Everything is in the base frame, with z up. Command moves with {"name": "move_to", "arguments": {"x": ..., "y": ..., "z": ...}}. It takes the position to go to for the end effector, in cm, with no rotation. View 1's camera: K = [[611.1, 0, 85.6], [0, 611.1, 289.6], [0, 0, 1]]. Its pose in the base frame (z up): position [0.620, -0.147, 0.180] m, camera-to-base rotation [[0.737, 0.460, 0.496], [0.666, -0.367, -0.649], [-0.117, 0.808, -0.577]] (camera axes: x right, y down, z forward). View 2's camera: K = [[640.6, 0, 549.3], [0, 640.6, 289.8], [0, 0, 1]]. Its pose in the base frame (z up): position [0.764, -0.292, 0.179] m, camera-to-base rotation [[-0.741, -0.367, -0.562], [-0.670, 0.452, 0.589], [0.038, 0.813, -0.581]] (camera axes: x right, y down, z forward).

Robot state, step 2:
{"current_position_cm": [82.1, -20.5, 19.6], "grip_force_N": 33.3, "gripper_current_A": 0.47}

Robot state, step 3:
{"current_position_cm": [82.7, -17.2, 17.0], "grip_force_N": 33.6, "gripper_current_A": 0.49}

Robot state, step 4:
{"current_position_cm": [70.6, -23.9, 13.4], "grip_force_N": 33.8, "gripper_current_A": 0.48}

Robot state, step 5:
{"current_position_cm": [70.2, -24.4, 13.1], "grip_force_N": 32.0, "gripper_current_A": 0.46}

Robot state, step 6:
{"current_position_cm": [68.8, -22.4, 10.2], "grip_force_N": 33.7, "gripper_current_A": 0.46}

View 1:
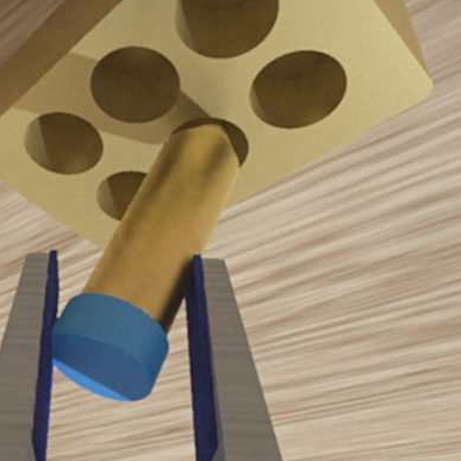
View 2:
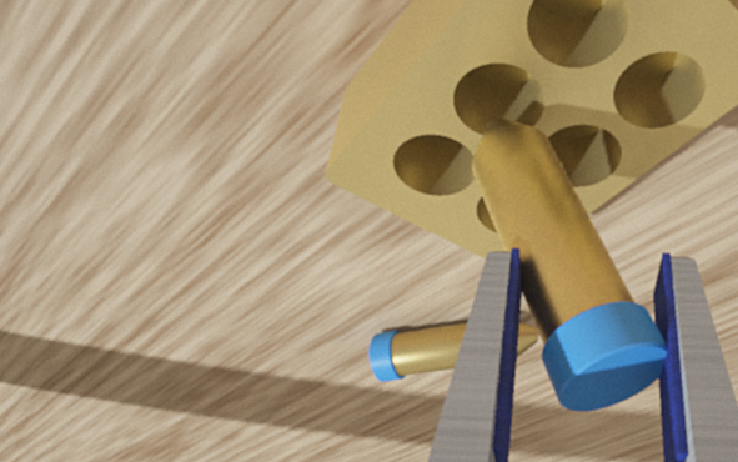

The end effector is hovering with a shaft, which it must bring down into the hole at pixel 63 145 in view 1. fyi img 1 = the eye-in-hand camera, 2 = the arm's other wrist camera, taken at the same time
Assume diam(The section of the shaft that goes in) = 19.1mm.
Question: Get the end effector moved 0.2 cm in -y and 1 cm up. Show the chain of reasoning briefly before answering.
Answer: Now at [68.8, -22.4, 10.2]
Move by [0.0, -0.2, 1.0]
x: 68.8 + 0.0 = 68.8
y: -22.4 - 0.2 = -22.6
z: 10.2 + 1.0 = 11.2
So: {"name": "move_to", "arguments": {"x": 68.8, "y": -22.6, "z": 11.2}}
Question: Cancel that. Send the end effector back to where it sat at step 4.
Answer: {"name": "move_to", "arguments": {"x": 70.6, "y": -23.9, "z": 13.4}}
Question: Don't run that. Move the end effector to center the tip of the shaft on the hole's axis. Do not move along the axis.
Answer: {"name": "move_to", "arguments": {"x": 66.5, "y": -25.6, "z": 10.2}}
